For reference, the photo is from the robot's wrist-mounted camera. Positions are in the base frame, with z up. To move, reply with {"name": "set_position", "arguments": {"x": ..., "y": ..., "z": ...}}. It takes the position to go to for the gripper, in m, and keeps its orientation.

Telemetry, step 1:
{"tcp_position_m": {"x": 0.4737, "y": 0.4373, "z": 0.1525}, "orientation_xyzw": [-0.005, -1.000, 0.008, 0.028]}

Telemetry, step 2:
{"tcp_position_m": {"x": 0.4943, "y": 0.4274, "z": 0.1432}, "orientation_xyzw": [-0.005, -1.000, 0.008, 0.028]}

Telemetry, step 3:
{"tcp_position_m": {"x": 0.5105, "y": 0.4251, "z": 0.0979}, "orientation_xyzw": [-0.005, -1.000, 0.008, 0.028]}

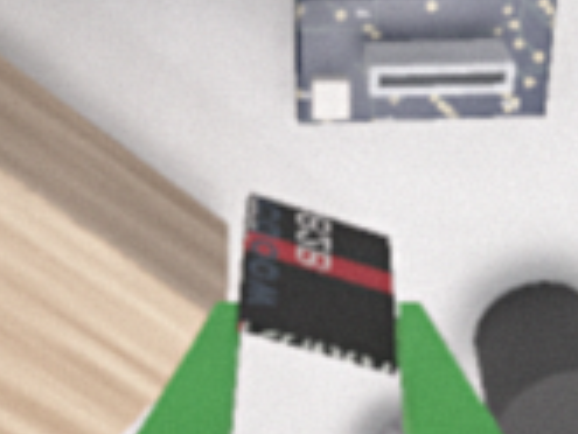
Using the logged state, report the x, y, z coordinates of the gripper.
{"x": 0.5105, "y": 0.4251, "z": 0.0979}
